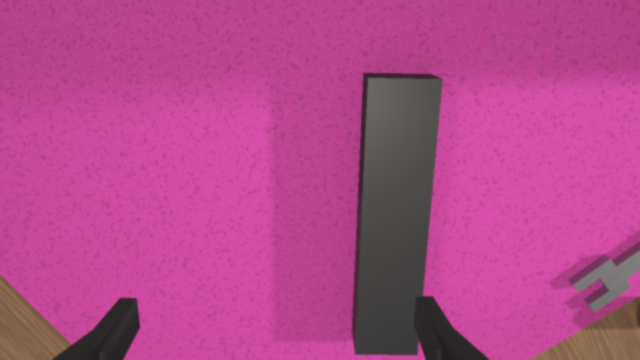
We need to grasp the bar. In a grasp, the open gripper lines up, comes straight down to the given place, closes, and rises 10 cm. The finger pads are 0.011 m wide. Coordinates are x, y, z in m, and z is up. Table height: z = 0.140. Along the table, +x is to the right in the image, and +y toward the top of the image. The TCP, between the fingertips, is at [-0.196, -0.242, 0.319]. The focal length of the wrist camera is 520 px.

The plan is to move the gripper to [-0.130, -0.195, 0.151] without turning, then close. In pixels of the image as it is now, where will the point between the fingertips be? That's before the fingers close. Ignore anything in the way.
[399, 92]

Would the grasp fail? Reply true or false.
false
